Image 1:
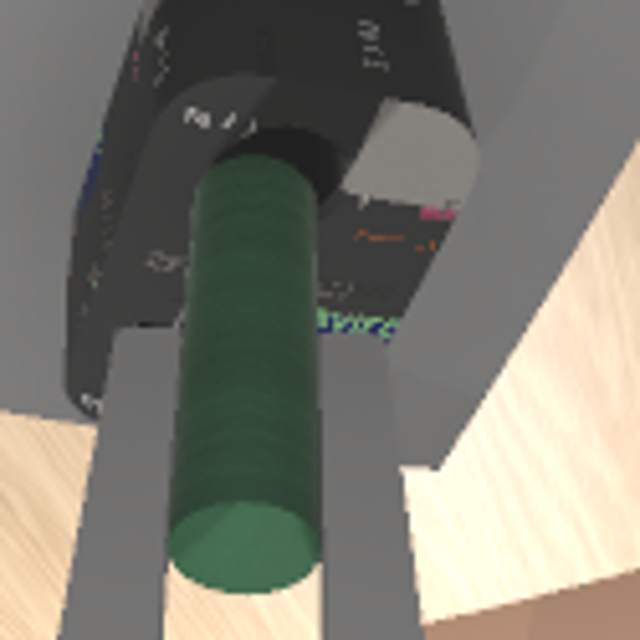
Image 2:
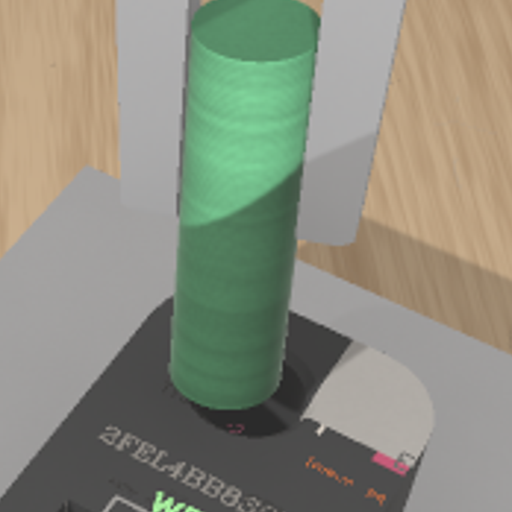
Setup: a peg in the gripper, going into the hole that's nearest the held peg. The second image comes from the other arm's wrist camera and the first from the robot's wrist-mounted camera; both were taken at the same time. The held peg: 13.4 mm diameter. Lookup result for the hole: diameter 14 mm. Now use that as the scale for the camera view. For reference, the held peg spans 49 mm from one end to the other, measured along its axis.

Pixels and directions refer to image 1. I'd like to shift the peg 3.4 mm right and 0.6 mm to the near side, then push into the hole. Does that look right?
Not yet. Swing the peg's back end 4 degrees right and 6 degrees to the far side, pivoting on its leading end. Then make that move, and slide it straight in.
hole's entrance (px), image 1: [282, 179]
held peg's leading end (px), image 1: [254, 203]
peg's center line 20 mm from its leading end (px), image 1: [250, 326]
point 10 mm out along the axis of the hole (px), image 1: [289, 243]
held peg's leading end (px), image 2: [225, 371]
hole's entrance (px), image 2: [250, 386]
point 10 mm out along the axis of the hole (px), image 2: [262, 333]
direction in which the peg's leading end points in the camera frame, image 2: [0.05, 0.73, 0.68]
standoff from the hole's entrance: 2.7 mm
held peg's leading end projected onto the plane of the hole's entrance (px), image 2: [222, 385]
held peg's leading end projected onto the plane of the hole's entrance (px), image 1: [252, 186]

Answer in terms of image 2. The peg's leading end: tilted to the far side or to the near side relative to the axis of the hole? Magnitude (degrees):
6 degrees to the near side

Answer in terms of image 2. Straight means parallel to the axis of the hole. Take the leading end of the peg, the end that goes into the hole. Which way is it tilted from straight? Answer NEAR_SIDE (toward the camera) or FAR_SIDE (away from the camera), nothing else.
NEAR_SIDE
